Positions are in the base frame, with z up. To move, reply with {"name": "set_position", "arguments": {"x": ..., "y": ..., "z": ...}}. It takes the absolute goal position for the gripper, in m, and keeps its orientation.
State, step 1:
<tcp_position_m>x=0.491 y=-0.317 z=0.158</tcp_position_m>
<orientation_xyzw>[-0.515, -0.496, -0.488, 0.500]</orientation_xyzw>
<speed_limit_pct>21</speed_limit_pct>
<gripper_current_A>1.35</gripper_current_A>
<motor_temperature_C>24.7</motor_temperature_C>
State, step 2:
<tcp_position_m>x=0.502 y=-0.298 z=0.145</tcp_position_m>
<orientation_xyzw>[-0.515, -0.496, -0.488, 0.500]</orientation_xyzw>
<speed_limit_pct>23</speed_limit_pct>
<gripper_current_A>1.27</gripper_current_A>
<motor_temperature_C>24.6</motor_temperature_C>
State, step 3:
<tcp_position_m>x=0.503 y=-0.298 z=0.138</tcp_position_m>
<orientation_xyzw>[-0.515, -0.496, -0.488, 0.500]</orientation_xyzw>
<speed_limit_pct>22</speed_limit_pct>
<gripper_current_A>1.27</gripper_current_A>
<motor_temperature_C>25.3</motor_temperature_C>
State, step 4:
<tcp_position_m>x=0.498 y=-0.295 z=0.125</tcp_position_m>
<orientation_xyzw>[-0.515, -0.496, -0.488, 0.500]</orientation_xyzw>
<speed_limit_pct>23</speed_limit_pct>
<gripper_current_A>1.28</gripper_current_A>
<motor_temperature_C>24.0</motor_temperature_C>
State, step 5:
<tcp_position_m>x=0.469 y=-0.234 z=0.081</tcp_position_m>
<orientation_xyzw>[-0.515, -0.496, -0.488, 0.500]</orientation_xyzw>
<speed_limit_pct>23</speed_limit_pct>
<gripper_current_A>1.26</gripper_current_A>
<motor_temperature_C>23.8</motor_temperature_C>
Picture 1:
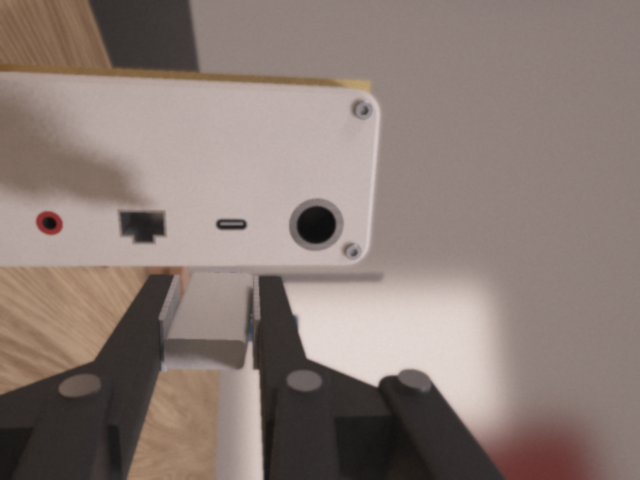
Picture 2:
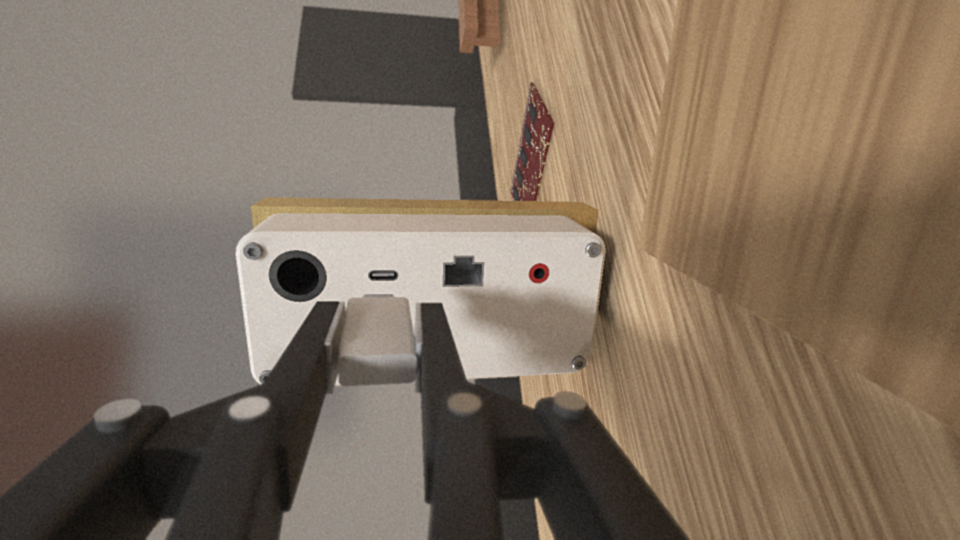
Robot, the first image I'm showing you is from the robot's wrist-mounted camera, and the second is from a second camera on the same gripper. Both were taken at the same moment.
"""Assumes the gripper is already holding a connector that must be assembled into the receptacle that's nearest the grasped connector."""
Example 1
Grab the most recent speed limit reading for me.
23%
